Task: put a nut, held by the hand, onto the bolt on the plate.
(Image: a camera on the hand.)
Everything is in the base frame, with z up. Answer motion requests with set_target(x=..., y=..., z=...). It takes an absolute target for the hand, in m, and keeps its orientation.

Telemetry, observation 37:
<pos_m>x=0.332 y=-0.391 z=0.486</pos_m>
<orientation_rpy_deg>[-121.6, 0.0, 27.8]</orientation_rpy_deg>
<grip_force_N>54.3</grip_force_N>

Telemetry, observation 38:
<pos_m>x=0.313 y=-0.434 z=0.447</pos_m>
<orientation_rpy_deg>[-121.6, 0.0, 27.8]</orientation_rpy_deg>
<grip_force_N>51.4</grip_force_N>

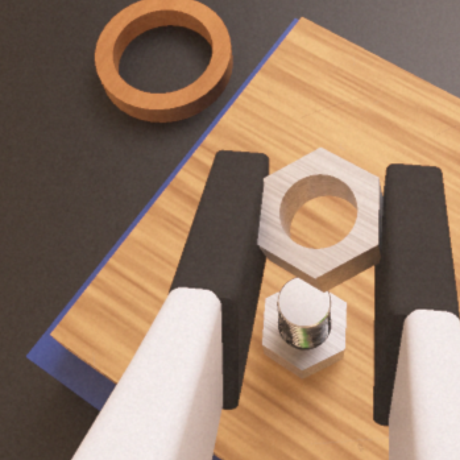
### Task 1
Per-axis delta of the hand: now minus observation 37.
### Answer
x=-0.019 y=-0.043 z=-0.039
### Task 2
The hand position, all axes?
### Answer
x=0.313 y=-0.434 z=0.447
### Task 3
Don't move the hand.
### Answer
set_target(x=0.313, y=-0.434, z=0.447)
